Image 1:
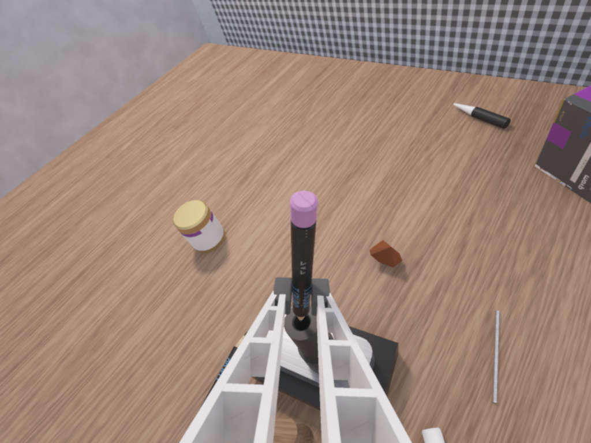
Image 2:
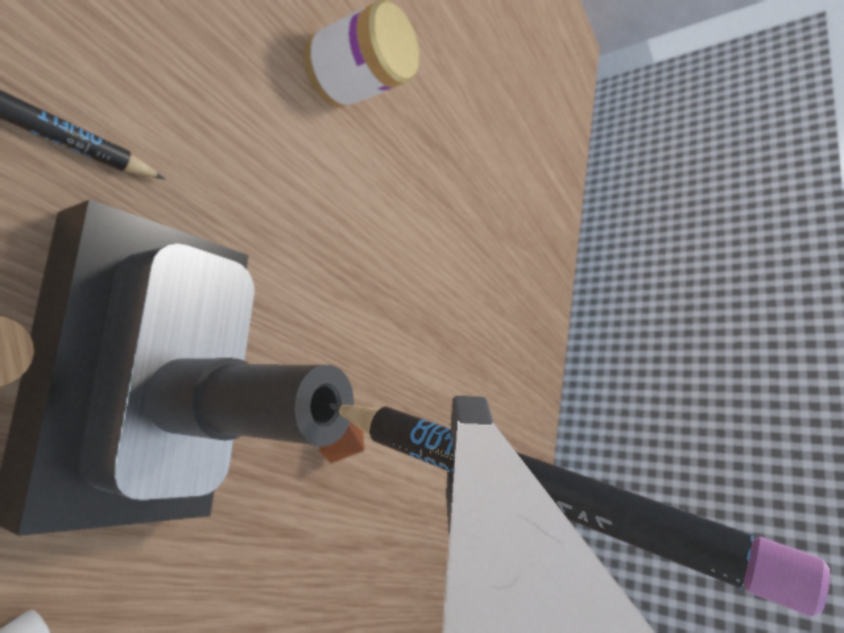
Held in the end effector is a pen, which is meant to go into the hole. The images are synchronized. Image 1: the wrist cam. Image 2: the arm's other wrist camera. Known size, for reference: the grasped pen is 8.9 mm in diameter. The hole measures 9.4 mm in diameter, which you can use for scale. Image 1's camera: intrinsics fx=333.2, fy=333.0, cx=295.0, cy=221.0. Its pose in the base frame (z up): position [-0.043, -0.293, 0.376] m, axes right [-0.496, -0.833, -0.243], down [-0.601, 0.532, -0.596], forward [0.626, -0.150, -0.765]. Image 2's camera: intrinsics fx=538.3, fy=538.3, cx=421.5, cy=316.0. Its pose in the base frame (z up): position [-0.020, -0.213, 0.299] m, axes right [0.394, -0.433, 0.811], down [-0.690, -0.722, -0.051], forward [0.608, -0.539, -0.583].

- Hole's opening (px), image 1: (301, 321)
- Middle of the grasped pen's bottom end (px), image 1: (300, 320)
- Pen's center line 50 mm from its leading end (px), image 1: (301, 278)
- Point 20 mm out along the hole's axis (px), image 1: (292, 307)
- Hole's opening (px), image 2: (326, 404)
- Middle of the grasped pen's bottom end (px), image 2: (330, 405)
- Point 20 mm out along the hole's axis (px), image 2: (386, 408)
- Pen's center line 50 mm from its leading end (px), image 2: (508, 472)
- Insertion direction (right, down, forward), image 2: [-0.81, 0.05, 0.58]
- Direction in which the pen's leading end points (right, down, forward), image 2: [-0.82, -0.19, 0.53]
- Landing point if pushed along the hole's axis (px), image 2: (326, 404)
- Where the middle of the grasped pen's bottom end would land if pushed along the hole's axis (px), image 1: (301, 321)

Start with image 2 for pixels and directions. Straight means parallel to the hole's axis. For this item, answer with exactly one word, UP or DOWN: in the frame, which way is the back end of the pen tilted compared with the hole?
DOWN

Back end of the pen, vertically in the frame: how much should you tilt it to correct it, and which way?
13°, up

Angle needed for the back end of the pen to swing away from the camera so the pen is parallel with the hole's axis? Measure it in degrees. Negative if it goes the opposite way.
-5

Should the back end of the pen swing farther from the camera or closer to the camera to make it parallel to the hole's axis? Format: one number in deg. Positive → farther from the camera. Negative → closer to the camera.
-5
